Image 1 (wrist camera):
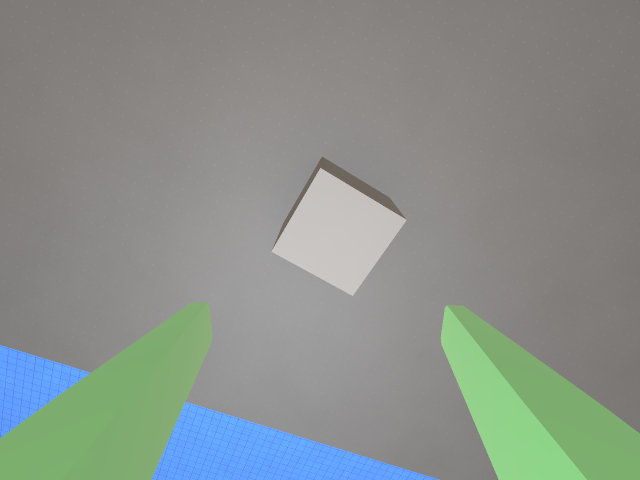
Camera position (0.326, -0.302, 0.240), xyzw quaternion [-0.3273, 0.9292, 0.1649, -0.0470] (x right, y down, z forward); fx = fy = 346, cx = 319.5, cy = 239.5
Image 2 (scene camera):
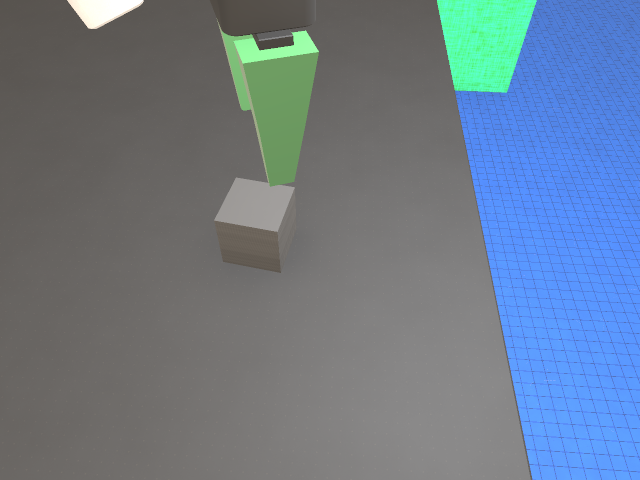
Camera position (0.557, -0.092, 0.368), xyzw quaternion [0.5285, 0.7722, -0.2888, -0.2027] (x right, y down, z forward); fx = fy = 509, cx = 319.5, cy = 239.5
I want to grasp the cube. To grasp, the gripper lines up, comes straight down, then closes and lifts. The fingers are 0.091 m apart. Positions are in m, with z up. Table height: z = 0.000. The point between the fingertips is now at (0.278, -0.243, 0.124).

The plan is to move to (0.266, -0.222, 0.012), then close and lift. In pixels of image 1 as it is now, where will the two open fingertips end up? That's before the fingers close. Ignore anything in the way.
(259, 262) and (385, 264)

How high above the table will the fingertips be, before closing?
0.012 m

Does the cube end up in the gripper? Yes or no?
No

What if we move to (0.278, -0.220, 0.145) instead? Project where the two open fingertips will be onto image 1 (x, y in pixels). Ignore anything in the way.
(157, 396) and (415, 400)

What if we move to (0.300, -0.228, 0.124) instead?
(145, 314) and (376, 317)

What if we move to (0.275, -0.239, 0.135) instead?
(203, 349) and (451, 352)

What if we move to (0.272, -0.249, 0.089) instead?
(250, 280) and (438, 281)

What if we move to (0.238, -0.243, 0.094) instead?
(297, 331) and (482, 333)

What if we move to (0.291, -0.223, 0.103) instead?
(179, 308) and (377, 310)

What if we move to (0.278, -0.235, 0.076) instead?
(231, 279) and (403, 281)

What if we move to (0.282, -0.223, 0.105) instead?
(194, 320) and (392, 322)
